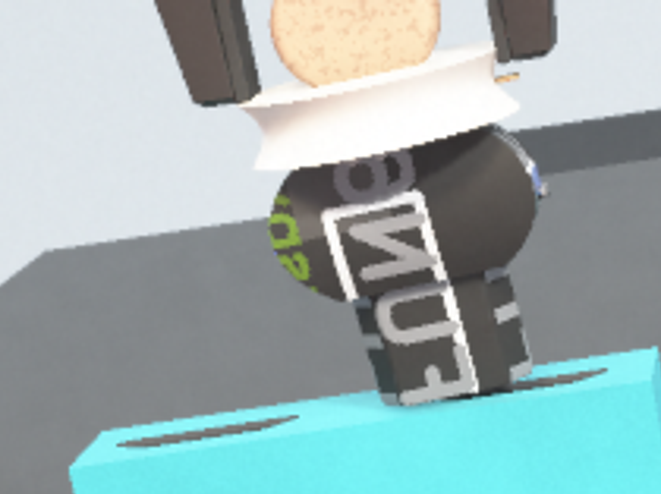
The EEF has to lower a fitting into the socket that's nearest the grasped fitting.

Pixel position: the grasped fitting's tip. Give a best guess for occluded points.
(457, 392)

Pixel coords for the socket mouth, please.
(517, 386)

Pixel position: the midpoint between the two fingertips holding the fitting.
(378, 79)

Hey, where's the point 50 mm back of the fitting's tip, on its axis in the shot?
(380, 109)

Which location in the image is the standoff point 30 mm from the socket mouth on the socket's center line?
(484, 217)

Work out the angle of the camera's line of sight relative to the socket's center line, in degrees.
80°

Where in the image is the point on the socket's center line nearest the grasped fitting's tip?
(515, 377)

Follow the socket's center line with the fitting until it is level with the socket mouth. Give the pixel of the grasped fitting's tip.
(459, 401)

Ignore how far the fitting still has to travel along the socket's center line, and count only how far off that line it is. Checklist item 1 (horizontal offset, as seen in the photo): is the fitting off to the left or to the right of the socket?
Left

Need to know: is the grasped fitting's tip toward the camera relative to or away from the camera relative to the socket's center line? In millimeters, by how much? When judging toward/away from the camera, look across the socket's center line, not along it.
Unclear from this view: somewhere between 16.0 mm toward and 2.0 mm toward. A closer look or another angle would help.

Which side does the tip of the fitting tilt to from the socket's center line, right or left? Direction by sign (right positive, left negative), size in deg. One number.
4

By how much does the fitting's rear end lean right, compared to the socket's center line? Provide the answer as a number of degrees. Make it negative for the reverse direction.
-4
